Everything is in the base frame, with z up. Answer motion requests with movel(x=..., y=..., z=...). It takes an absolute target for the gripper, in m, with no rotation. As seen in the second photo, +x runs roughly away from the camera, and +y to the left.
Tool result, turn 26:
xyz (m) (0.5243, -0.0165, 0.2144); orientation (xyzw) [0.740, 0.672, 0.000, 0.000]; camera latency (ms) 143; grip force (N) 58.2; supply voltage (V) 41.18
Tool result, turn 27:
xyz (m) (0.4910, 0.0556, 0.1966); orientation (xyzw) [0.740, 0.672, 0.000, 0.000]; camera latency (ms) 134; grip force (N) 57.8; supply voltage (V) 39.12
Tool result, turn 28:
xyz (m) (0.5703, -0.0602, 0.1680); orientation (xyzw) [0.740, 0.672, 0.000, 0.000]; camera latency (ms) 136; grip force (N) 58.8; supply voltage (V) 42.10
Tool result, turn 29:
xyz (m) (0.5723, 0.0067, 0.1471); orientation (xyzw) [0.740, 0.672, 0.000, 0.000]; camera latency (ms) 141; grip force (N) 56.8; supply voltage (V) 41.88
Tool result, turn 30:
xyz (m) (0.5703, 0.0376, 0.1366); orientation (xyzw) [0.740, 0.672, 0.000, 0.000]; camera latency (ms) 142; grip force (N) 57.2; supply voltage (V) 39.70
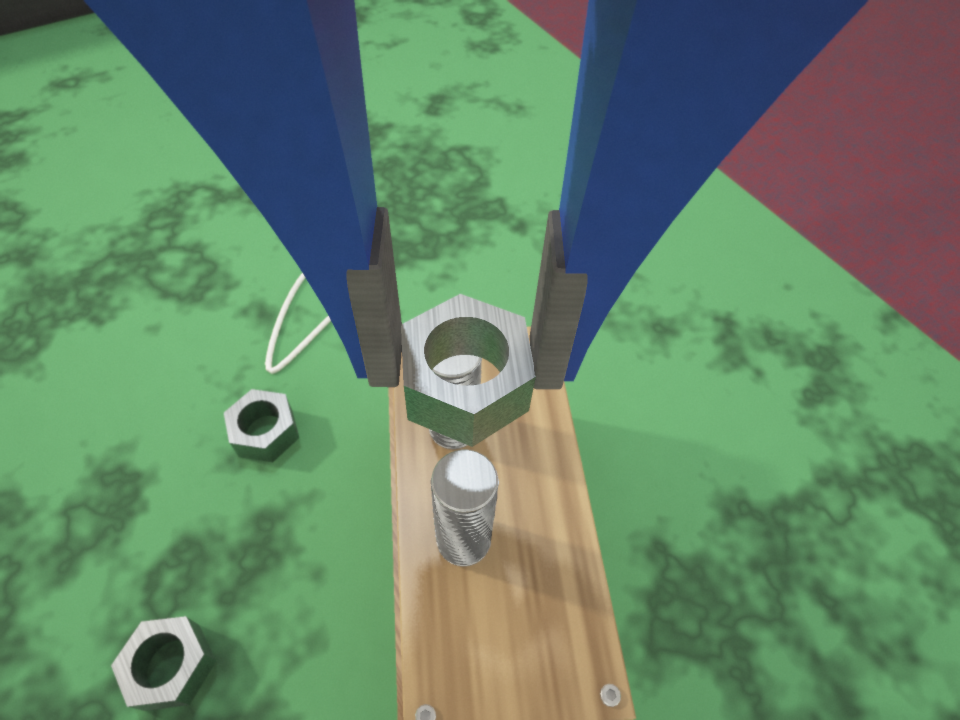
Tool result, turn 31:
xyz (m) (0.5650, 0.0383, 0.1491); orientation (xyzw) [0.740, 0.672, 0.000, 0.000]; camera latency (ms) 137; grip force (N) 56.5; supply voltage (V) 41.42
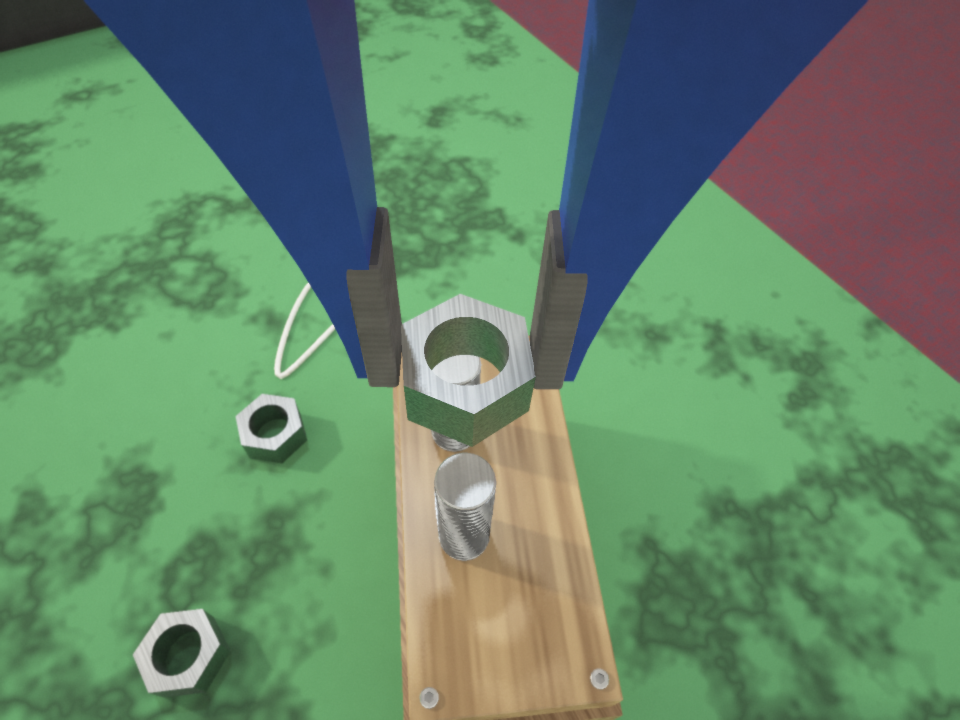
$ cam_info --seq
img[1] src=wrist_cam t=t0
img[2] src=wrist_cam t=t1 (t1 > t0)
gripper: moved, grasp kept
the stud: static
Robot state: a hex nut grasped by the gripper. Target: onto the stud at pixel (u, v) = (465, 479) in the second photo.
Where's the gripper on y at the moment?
0.0383
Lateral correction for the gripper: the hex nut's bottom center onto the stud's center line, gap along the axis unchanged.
movel(x=0.5571, y=0.0388, z=0.1491)
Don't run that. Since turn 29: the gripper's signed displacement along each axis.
(-0.0073, 0.0316, 0.0020)
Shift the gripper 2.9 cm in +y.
movel(x=0.5650, y=0.0673, z=0.1491)
